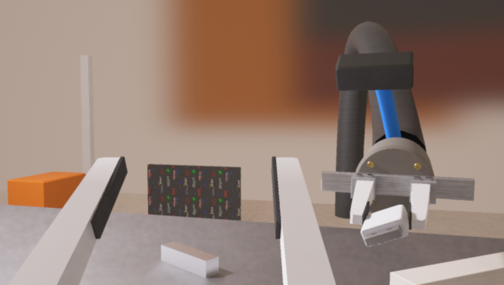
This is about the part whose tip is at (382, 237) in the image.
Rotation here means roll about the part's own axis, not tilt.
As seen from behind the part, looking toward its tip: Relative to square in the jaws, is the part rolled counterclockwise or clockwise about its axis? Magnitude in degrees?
23° clockwise
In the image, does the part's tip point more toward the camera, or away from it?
toward
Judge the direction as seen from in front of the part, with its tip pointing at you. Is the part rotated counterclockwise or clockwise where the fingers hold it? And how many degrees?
23° counterclockwise
